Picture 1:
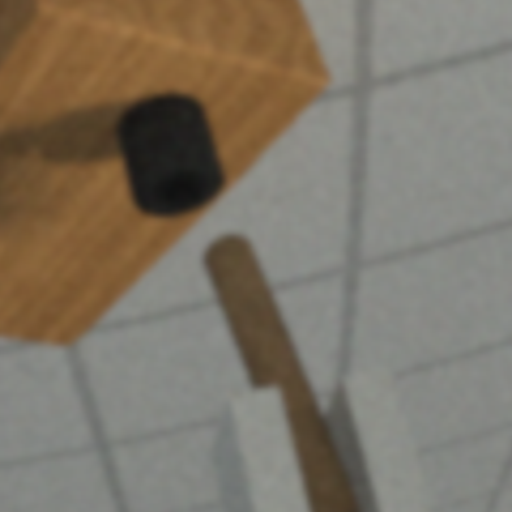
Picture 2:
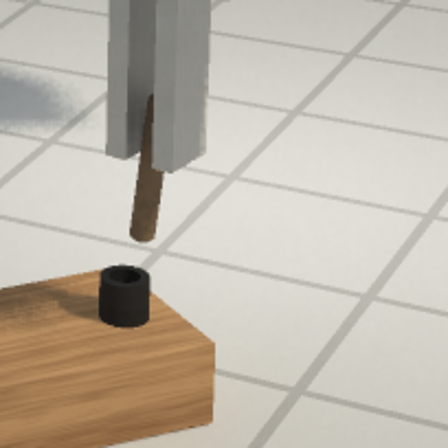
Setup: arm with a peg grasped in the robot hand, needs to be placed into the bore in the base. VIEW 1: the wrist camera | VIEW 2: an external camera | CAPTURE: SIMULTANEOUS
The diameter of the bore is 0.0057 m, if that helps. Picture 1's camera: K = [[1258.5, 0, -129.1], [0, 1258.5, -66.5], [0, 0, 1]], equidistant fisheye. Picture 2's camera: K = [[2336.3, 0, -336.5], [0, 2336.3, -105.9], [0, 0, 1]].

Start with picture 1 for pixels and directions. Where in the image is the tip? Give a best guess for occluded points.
(223, 244)
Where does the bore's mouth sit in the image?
(178, 189)
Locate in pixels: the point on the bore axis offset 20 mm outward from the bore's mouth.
(225, 376)
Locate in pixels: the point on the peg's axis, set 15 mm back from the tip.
(281, 387)
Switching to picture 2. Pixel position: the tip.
(141, 238)
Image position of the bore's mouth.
(124, 275)
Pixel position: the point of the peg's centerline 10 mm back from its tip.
(148, 189)
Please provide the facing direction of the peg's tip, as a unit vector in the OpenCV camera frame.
[-0.05, 0.93, 0.37]
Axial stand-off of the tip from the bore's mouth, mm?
7.6 mm
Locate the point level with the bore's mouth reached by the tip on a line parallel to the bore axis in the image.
(140, 277)
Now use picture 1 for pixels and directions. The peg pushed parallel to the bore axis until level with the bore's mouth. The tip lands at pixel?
(205, 177)
